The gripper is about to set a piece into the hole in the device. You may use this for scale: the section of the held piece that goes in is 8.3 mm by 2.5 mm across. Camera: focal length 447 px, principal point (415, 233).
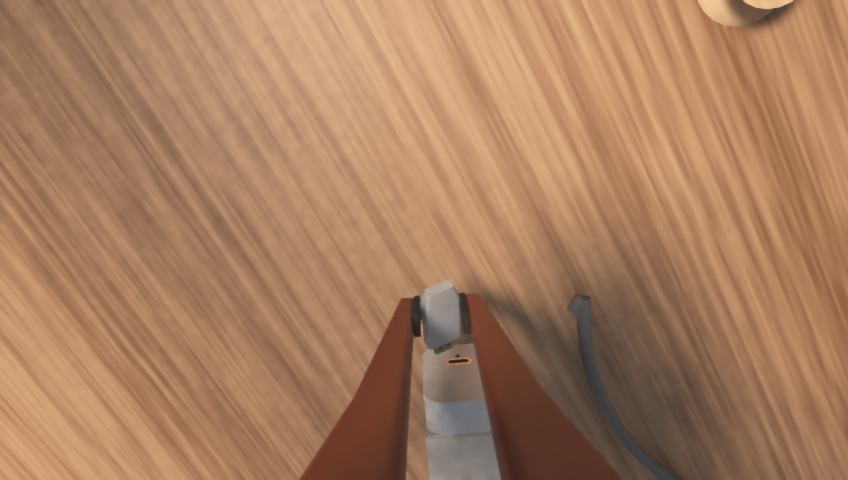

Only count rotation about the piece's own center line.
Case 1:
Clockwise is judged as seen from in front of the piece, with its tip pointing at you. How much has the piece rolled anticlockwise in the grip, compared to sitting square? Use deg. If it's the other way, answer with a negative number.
-25

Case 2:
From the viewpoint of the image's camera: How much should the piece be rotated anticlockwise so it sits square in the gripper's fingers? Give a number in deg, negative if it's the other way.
-25

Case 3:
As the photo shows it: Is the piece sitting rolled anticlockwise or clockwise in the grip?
anticlockwise

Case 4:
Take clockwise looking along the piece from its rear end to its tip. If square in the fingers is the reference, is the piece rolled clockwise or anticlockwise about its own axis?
anticlockwise
